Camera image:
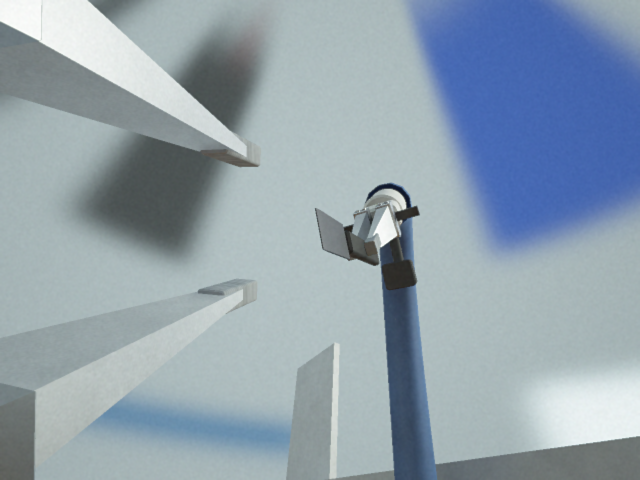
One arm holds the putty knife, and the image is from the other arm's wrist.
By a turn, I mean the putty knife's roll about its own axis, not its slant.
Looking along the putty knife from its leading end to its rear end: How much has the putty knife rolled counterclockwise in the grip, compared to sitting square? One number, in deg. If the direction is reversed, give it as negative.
0
